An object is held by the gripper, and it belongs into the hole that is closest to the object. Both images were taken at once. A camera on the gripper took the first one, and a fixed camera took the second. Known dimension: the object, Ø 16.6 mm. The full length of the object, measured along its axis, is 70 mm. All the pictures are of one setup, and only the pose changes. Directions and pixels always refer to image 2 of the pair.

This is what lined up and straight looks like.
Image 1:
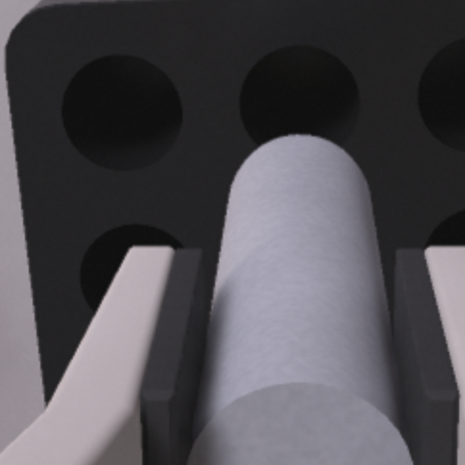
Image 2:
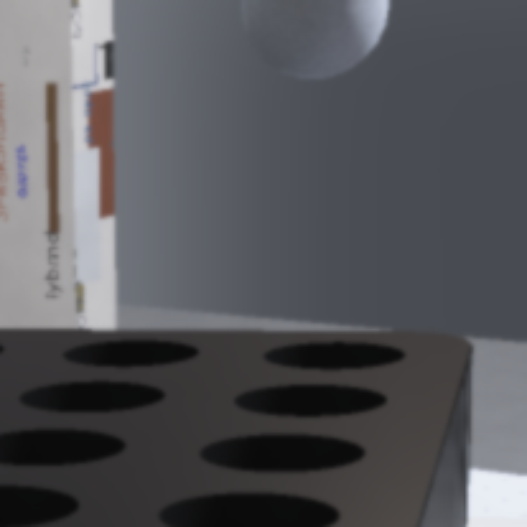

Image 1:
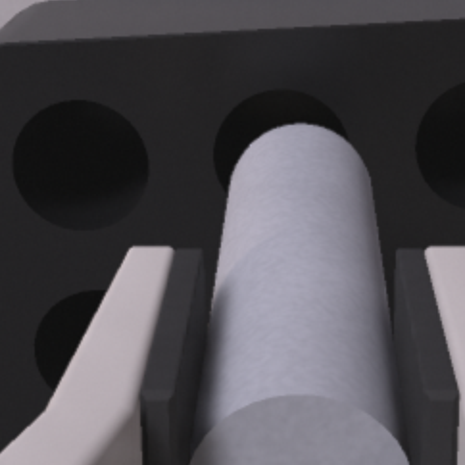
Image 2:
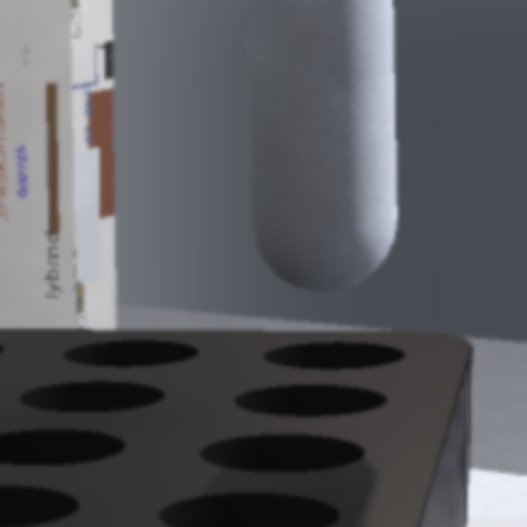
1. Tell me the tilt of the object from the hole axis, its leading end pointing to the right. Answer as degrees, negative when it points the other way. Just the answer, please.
2

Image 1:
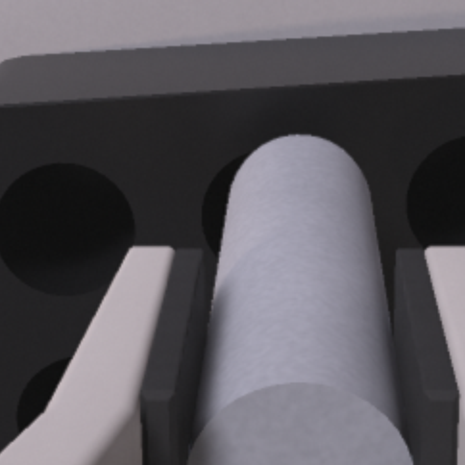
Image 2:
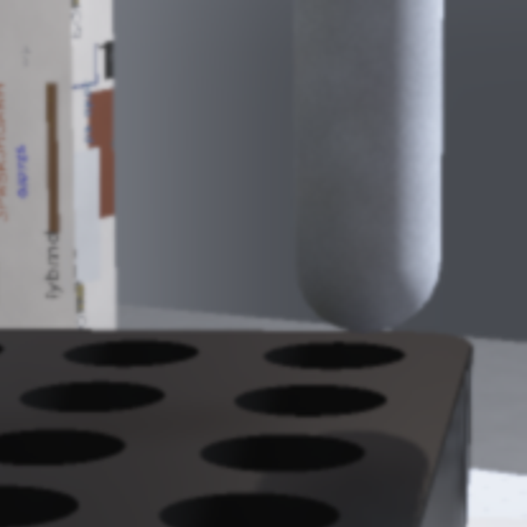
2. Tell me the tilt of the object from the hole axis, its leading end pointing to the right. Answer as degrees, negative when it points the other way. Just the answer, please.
1

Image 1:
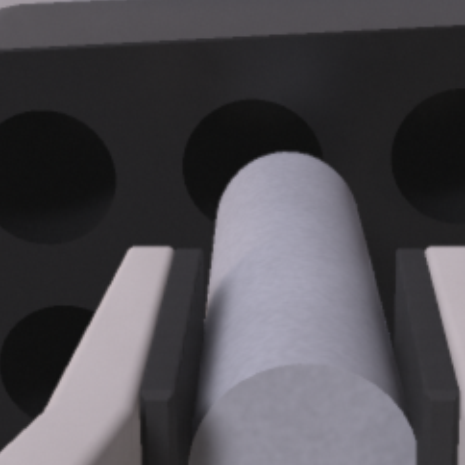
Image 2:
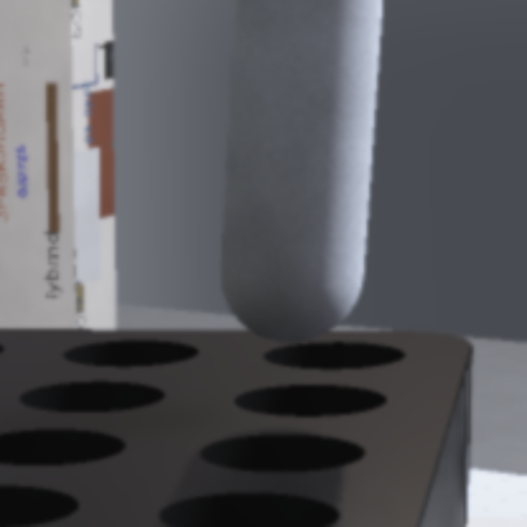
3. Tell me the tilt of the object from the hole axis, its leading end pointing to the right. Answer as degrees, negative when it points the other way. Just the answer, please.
-3

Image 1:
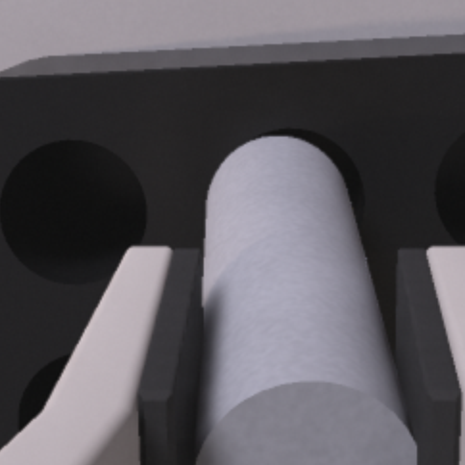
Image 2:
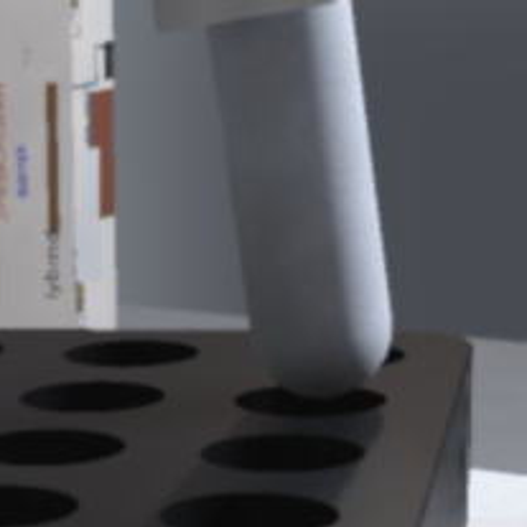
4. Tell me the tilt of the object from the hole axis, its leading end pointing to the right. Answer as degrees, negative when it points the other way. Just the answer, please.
8
